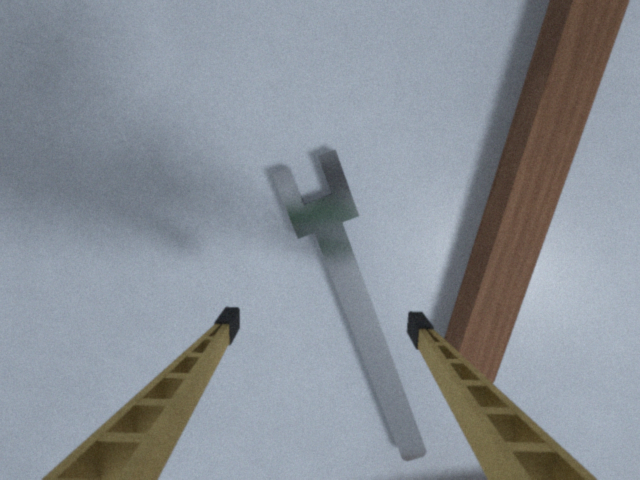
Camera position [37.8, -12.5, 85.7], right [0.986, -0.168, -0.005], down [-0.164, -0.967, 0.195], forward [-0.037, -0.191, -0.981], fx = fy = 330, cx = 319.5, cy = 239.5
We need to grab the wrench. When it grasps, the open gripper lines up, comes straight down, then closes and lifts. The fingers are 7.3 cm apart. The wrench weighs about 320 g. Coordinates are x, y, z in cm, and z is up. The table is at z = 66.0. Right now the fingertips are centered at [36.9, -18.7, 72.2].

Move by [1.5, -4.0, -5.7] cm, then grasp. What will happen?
It swings in the fingers, since they grip too far from its center of mass.

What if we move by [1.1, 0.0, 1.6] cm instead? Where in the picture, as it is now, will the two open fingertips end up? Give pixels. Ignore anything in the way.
[256, 331] and [444, 336]

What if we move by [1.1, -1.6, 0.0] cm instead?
[272, 346] and [436, 350]

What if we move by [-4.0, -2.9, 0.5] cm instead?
[162, 397] and [326, 401]

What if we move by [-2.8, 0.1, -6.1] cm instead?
[219, 281] and [337, 283]

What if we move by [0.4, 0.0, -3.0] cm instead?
[261, 292] and [400, 295]

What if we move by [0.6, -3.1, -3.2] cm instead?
[277, 343] and [409, 346]
